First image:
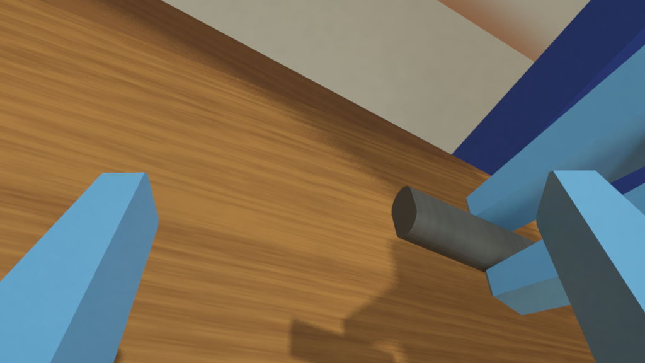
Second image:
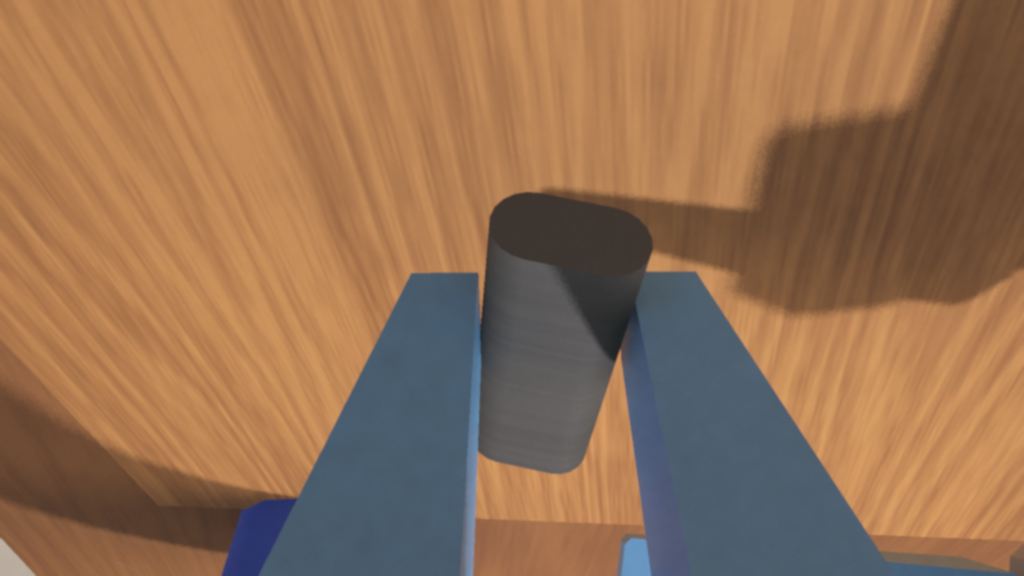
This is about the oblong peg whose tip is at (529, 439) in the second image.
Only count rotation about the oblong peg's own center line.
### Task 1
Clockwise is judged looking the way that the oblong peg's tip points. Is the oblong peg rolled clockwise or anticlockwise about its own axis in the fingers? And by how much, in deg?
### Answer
Clockwise, 11°
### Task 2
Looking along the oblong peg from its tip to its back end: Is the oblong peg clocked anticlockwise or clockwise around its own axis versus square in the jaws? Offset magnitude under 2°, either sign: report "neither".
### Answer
Anticlockwise
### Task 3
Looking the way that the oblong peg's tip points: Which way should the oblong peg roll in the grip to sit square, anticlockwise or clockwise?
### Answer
Anticlockwise
